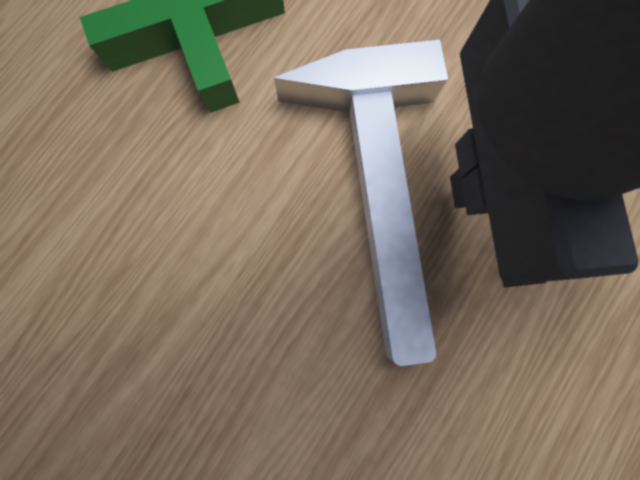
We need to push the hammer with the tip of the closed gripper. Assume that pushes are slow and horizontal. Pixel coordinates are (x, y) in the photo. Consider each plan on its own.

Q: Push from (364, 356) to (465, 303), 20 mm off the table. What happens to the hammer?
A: It slides, and turns counterclockwise by about 20° (seen from above).

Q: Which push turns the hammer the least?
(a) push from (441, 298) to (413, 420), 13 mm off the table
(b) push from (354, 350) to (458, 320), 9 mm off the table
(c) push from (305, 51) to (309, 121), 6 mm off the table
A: (a)

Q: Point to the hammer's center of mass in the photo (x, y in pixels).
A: (374, 92)

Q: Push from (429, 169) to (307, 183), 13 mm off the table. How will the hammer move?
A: It slides, and turns clockwise by about 50° (seen from above).

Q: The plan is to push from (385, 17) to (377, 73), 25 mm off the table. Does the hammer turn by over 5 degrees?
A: No.

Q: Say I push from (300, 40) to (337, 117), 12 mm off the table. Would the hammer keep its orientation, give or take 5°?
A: No.

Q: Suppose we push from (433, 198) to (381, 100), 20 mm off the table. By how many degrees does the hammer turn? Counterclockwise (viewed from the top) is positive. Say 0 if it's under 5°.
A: -13

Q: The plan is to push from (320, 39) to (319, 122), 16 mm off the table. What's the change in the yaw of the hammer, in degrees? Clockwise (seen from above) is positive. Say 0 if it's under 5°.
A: -38

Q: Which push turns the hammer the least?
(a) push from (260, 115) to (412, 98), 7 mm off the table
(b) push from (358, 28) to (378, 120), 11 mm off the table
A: (b)

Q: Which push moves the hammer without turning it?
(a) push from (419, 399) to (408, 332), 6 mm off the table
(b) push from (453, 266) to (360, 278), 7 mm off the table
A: (a)

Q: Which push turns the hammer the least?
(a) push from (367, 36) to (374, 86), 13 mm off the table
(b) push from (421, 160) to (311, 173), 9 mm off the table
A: (a)
